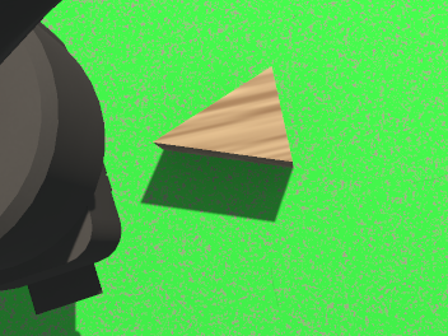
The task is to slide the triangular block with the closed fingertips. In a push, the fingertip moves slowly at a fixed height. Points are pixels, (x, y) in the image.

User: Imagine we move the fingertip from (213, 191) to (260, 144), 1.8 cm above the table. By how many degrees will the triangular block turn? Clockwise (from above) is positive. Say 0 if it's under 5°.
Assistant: -20
